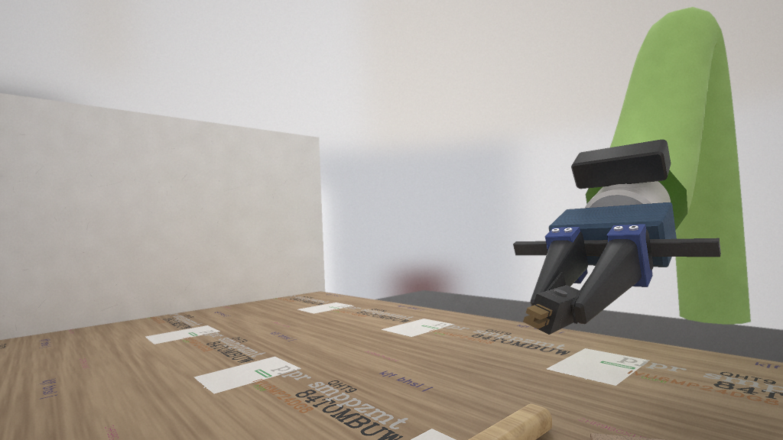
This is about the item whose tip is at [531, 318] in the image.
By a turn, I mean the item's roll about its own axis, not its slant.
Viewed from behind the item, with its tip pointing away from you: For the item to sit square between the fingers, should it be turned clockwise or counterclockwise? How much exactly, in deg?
Clockwise, 19.6°
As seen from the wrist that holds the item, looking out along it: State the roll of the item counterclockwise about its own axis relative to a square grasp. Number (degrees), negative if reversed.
19.6
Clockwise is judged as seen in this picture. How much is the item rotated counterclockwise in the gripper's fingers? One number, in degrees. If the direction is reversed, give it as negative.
-19.6
